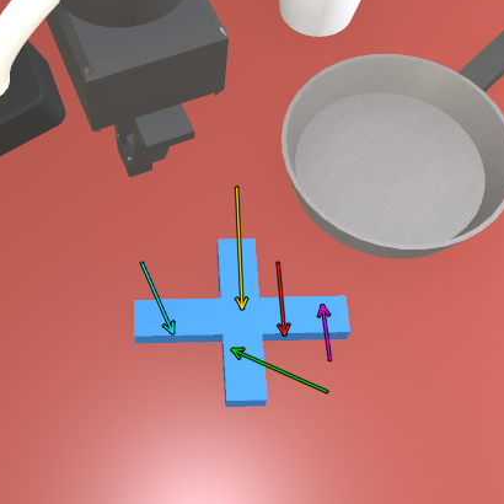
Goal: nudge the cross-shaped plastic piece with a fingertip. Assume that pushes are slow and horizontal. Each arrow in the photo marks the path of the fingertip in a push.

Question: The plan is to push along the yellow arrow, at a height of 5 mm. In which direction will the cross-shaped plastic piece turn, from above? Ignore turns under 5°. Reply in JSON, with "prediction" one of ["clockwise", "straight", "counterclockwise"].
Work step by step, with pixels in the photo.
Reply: The push goes from (236, 187) to (242, 308).
In the photo, it goes mostly down.
The center of mass is at (240, 319).
The push's line passes through the center of mass.
Pushing down, through the center of mass, slides it with almost no turn.
Answer: {"prediction": "straight"}
